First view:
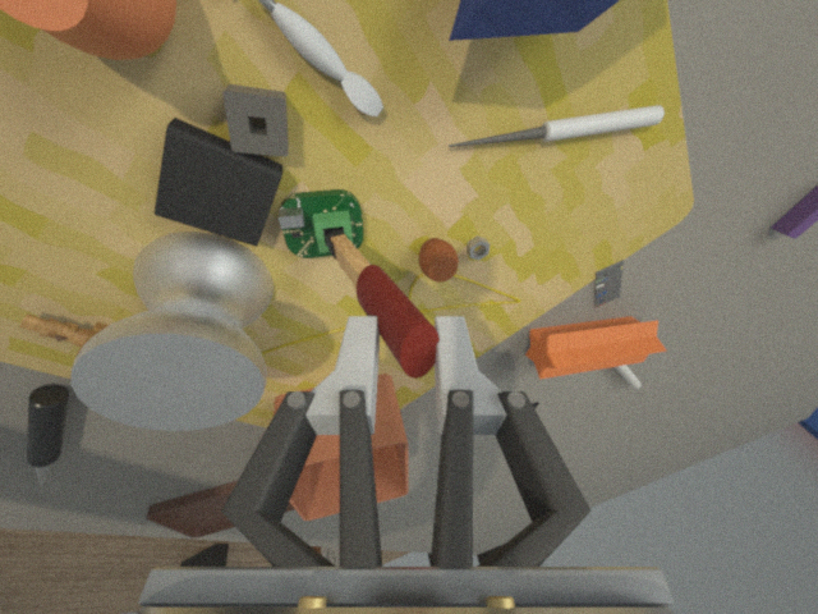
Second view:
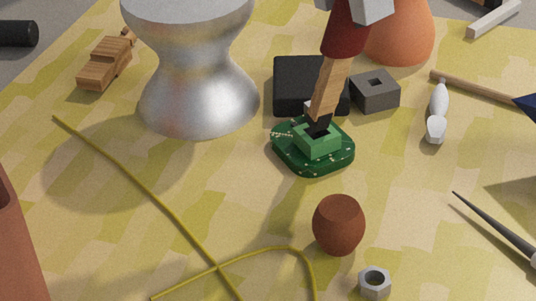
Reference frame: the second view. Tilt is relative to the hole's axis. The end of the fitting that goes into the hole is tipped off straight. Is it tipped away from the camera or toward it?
away

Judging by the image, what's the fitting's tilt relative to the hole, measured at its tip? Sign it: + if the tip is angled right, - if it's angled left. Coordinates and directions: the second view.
-13°
